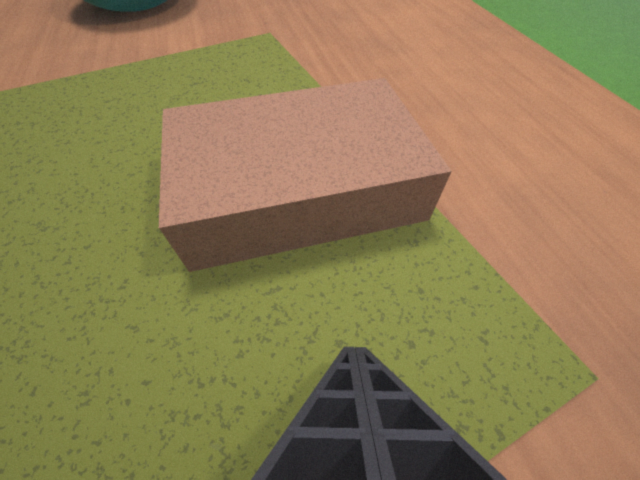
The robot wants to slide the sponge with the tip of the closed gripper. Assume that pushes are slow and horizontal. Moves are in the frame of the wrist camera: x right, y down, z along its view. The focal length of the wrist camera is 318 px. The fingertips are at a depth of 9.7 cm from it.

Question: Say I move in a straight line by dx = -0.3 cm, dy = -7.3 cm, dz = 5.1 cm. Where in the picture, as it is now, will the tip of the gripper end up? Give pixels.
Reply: (336, 163)

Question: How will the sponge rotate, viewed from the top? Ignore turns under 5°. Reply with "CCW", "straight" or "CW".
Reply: CCW

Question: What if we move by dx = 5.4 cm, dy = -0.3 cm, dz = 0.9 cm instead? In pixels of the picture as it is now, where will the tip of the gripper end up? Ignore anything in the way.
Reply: (511, 343)
